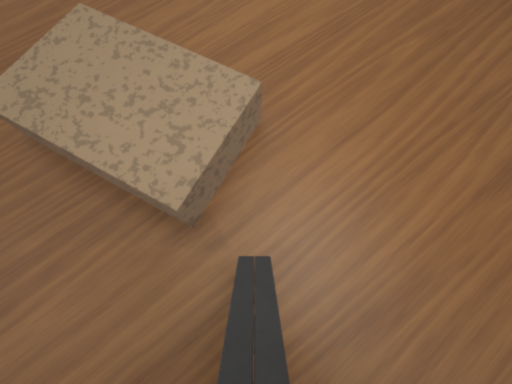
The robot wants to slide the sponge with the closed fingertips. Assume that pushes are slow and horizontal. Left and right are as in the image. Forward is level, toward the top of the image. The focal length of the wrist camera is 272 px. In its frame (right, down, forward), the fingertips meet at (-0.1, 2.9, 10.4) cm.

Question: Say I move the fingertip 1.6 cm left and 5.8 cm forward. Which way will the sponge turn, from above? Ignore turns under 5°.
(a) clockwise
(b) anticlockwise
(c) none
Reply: b

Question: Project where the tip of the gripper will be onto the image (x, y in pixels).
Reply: (218, 134)

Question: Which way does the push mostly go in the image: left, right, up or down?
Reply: up

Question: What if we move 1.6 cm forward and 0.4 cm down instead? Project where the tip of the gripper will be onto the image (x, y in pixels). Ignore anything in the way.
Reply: (254, 229)
